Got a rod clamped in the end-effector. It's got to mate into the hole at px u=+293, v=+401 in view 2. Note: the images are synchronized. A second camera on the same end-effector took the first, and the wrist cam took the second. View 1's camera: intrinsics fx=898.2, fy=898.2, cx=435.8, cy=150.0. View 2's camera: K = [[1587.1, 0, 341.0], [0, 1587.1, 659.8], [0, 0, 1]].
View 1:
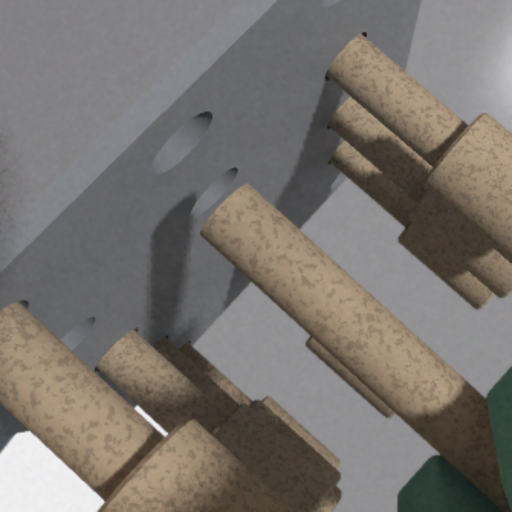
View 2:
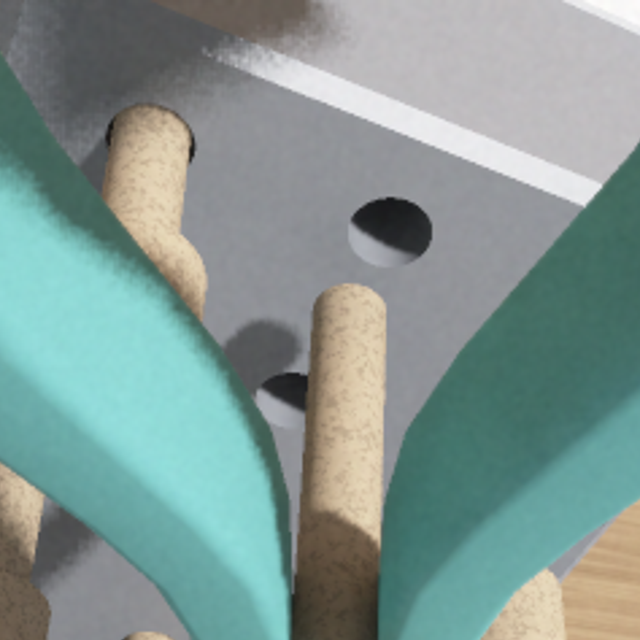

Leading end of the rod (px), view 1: [225, 209]
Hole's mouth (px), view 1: [214, 192]
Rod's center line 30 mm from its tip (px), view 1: [419, 386]
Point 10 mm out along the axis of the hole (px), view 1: [268, 239]
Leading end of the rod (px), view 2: [349, 312]
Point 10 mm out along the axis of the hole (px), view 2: [290, 461]
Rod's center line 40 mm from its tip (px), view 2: [335, 607]
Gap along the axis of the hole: 7 mm
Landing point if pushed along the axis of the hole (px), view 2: [350, 269]
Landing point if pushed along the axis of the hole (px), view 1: [179, 168]

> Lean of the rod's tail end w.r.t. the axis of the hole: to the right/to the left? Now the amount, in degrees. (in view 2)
Left, 1°

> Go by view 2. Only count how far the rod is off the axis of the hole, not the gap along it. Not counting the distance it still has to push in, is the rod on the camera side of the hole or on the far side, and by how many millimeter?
On the camera side, 20 mm.

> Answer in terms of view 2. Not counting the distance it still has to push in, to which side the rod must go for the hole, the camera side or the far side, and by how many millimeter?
To the far side, 20 mm.

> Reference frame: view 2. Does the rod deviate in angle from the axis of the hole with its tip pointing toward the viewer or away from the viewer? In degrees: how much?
Toward, 1°
